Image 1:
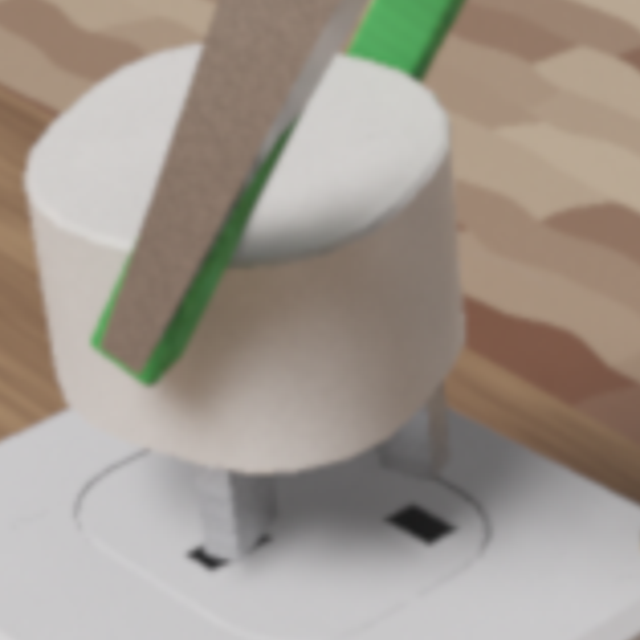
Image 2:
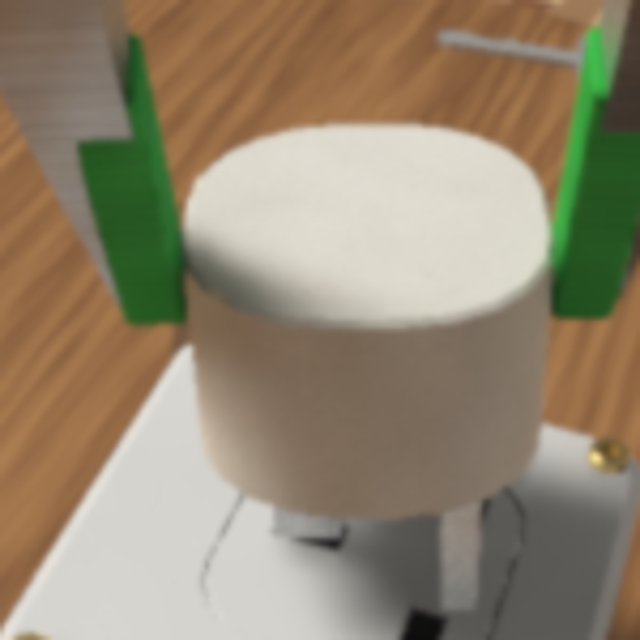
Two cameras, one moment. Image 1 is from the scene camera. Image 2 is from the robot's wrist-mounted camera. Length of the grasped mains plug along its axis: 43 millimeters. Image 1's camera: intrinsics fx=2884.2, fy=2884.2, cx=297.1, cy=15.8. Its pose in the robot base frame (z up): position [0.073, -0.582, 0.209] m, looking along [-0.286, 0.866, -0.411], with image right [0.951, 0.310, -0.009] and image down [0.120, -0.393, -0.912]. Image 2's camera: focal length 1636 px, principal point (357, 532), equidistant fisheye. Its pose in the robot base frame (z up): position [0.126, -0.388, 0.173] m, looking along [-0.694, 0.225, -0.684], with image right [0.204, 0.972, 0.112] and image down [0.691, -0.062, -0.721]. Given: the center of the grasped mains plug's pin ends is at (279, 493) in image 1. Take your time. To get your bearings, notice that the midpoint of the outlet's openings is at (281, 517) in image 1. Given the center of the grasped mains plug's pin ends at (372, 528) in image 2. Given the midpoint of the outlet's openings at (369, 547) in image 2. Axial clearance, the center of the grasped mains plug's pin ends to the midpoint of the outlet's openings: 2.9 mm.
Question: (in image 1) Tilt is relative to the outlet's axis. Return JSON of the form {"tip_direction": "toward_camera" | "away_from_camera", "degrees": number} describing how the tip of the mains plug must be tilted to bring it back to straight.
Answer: {"tip_direction": "toward_camera", "degrees": 5.8}
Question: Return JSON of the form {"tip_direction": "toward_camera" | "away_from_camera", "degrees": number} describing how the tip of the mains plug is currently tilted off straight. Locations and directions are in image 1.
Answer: {"tip_direction": "away_from_camera", "degrees": 5.8}
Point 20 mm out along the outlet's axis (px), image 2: (390, 418)
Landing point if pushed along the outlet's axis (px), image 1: (279, 517)
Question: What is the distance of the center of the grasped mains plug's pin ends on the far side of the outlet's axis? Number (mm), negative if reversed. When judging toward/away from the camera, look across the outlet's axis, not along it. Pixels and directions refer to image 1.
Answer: 0
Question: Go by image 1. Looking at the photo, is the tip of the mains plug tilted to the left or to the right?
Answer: To the right.
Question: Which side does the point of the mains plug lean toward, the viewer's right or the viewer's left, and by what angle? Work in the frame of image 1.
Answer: The viewer's right, 4.7°
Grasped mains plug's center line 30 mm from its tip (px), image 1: (251, 256)
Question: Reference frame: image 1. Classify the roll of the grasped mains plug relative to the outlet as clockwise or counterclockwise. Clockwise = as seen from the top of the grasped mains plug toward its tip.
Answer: Counterclockwise
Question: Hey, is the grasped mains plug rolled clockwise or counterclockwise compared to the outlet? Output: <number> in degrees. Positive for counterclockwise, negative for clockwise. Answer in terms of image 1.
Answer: 16.6
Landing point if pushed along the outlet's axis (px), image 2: (369, 546)
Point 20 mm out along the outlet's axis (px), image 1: (279, 351)
